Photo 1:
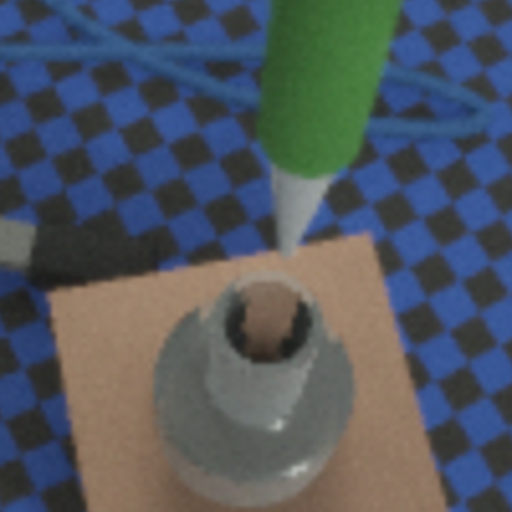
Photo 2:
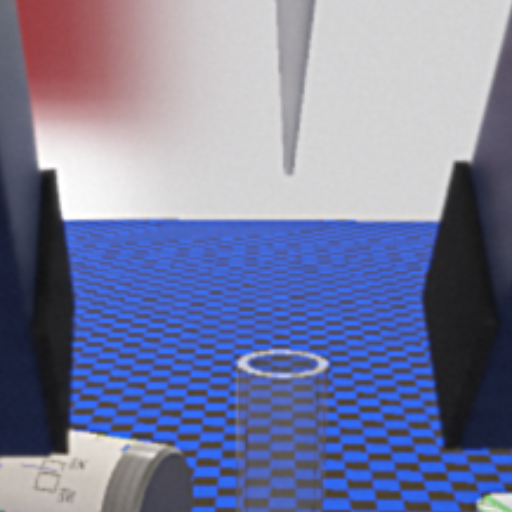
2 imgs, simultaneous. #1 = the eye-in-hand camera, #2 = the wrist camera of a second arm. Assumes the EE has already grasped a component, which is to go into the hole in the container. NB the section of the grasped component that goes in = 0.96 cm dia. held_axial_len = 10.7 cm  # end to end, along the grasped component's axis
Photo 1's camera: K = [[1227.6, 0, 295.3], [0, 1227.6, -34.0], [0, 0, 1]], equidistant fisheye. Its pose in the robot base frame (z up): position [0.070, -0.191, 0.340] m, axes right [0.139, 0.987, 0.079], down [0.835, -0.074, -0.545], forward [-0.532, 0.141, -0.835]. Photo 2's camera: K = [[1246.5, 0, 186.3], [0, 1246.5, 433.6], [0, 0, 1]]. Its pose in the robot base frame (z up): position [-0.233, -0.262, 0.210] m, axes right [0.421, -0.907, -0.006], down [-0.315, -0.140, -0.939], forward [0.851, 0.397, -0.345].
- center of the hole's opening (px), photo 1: [267, 322]
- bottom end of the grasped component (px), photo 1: [285, 253]
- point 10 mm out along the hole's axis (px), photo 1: [270, 305]
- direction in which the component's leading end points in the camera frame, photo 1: [-0.07, 0.53, 0.85]
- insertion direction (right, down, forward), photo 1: [-0.08, 0.54, 0.83]
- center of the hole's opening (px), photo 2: [282, 363]
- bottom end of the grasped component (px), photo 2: [288, 174]
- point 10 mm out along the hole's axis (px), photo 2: [283, 318]
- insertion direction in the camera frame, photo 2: [0.01, 0.94, 0.34]
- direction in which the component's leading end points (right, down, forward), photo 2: [-0.01, 0.94, 0.33]
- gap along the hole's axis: 40 mm
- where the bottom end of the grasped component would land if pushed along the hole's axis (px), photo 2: [284, 361]
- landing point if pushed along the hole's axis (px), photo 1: [269, 329]
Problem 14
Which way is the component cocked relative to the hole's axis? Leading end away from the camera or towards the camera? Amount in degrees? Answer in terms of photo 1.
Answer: away, 1.3°
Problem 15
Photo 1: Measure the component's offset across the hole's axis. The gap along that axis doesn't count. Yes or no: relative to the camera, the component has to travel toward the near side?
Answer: No
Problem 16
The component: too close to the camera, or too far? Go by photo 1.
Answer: Too close
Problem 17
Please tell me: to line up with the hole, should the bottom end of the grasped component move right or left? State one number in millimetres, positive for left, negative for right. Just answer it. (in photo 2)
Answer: 0
